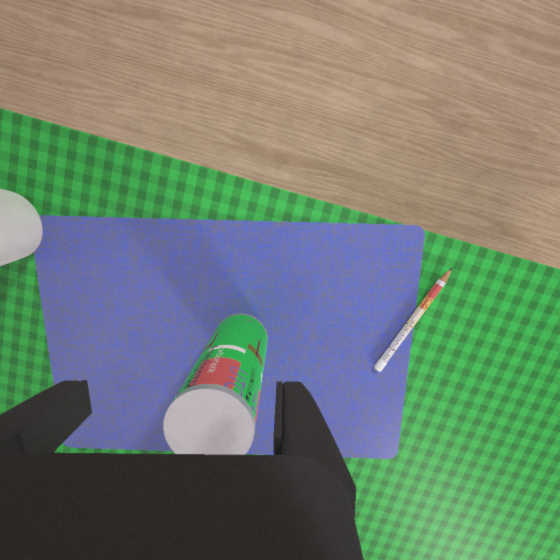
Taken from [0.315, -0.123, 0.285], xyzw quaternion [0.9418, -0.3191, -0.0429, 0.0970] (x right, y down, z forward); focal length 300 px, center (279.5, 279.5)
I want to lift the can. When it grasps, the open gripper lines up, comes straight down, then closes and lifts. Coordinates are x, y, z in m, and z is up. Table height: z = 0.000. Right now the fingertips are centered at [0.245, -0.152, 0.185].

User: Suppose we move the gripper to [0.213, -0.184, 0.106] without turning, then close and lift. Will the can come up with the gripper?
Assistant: Yes.

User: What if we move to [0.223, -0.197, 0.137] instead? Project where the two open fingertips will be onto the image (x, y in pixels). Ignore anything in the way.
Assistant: [173, 423] and [296, 424]

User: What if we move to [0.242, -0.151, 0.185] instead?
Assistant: [83, 396] and [269, 397]

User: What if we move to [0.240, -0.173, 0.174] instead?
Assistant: [134, 421] and [298, 422]

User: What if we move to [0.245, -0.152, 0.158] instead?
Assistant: [128, 361] and [279, 362]

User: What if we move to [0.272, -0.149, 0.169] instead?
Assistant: [154, 332] and [324, 332]

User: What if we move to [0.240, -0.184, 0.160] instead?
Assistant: [164, 417] and [311, 418]

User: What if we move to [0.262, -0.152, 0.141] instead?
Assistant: [169, 326] and [306, 327]
